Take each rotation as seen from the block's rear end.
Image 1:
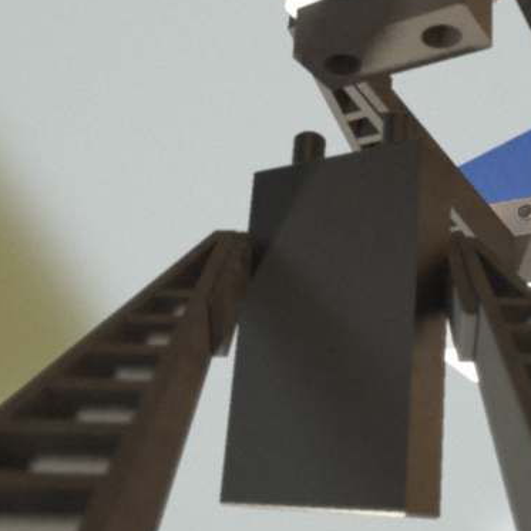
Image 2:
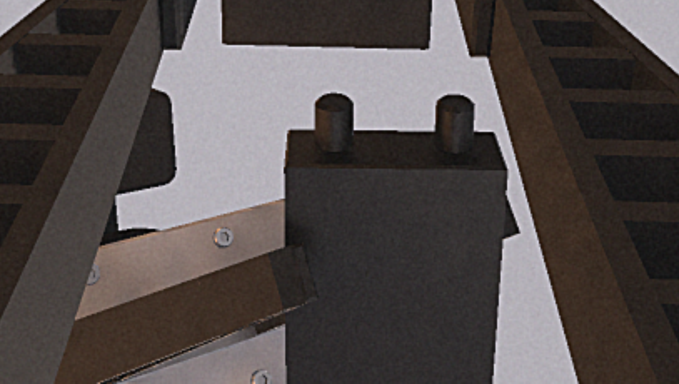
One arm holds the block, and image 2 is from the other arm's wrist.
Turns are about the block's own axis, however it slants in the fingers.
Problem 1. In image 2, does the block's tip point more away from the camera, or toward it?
toward
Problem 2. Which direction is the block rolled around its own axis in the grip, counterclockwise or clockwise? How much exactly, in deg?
counterclockwise, 31°
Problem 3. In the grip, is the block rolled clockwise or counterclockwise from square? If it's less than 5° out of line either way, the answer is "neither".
counterclockwise
